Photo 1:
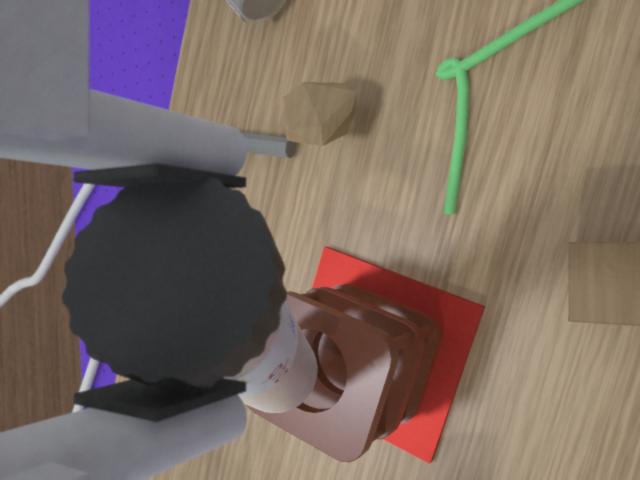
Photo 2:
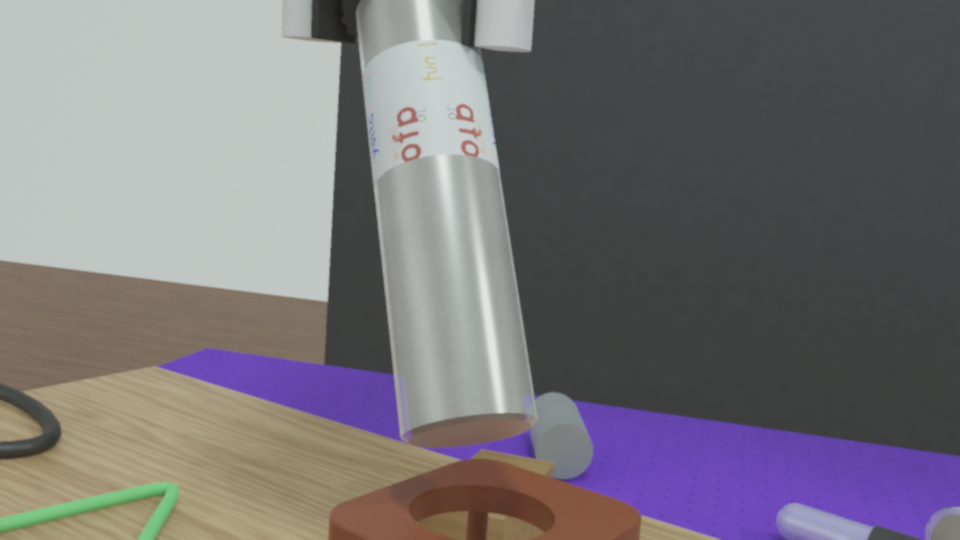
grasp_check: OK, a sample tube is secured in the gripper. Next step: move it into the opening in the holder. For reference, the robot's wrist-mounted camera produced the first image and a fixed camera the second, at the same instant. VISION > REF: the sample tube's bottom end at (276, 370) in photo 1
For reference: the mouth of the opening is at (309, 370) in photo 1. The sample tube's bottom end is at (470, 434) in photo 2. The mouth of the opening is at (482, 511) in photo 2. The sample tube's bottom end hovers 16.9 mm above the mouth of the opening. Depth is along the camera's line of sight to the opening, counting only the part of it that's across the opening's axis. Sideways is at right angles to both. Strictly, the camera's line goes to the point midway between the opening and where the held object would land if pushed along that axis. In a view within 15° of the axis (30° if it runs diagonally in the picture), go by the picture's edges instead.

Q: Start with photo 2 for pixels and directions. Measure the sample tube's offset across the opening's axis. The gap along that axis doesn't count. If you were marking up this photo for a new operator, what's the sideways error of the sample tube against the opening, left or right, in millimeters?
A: Left, 3.6 mm
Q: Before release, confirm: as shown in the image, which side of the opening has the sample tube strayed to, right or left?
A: Left
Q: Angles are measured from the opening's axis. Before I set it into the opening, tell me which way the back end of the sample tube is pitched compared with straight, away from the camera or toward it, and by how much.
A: Away from the camera by 28°
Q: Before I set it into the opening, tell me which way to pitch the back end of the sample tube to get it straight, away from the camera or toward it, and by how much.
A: Toward the camera by 28°
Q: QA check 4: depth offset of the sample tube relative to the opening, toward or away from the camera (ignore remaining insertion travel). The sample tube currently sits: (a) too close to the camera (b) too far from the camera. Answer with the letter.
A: a
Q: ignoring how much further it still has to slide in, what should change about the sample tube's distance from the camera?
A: make it farther
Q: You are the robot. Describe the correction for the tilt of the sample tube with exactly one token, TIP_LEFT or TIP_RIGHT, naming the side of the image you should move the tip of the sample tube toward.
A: TIP_LEFT
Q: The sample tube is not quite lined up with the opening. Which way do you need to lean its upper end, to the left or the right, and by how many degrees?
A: To the right, 12°
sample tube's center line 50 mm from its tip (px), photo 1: (247, 343)
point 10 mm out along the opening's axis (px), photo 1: (294, 376)
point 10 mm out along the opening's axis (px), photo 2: (485, 465)
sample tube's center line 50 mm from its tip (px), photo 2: (440, 208)
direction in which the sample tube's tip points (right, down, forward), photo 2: [0.13, 0.93, -0.34]
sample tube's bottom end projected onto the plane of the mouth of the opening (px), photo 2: (464, 514)
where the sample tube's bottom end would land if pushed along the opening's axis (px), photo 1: (302, 362)
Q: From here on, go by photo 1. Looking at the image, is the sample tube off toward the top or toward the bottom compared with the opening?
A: It's off toward the top of the image.
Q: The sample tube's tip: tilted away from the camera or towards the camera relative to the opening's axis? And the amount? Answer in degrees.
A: away, 29°
